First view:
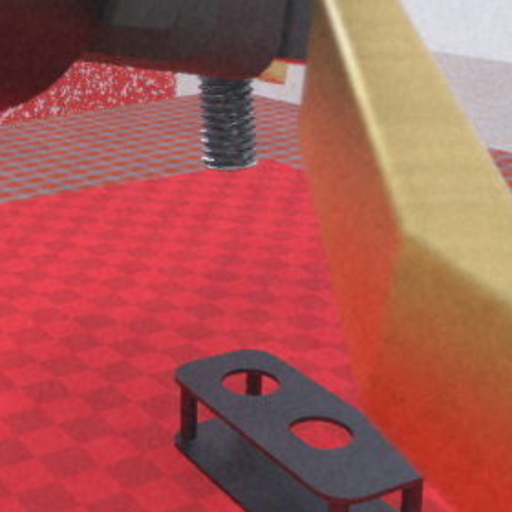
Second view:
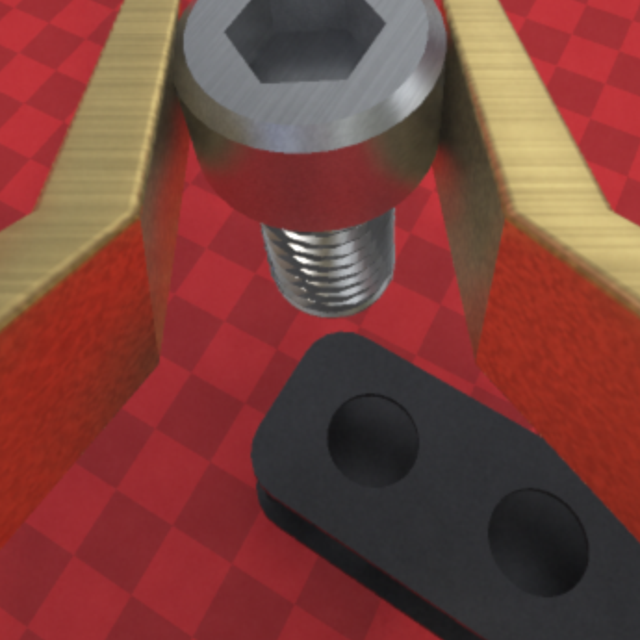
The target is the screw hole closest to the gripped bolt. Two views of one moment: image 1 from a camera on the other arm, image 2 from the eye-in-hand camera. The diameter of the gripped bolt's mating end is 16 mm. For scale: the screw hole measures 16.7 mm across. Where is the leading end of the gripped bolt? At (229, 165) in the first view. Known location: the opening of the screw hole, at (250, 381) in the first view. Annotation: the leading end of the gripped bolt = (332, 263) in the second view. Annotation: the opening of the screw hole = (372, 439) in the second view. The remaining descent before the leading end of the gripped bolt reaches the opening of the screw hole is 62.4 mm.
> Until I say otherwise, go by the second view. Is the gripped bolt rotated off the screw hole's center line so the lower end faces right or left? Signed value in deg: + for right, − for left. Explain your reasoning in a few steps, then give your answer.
Lower end at (332, 263)
30 mm back along its center line: (315, 121)
If it were straight, that would be at (338, 120)
The difference has a component of 22.4 px left
At about 9.95 px/mm, that's 22.4 / 9.95 = 2.3 mm
Its tail end leans asin(2.3 / 30) = 4° that way, so its lower end points right
Answer: 4

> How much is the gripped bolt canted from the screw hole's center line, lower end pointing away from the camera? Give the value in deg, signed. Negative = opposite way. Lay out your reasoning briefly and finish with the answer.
If it were straight, the gripped bolt would be seen about 28° from end-on
It's seen about 28° from end-on
Its tail end leans 28 - 28 = 0°
Answer: 0

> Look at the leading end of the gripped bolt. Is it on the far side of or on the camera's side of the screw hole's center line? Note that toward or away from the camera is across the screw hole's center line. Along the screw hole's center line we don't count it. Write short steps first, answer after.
The second view: lower end at (332, 263), screw hole at (372, 439)
The first view: lower end at (229, 165), screw hole at (250, 381)
Let g be the gap along the axis, d the offset away from the second view's camera, and s the offset to the right in the second view
s ≈ -8.8 mm
In the second view it looks 19.3 mm out along the axis: 0.31 g + 0.95 d + 0.08 s = 19.3
In the first view it looks 58.2 mm out along the axis: 0.89 g + 0.38 d - 0.23 s = 58.2
Solving: g = 62.9 mm, d = 0.5 mm
Answer: far side
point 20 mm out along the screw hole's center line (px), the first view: (251, 316)
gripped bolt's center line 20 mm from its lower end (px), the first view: (226, 95)
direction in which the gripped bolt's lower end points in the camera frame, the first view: [0.07, 0.99, 0.16]
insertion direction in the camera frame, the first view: [0.00, 0.98, 0.19]
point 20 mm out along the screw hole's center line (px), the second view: (379, 399)
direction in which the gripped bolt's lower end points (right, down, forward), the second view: [0.10, 0.63, 0.77]
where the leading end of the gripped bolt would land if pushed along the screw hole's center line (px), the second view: (325, 427)
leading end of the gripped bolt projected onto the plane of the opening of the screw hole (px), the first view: (225, 371)

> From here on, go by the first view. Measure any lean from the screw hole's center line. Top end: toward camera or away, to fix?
toward
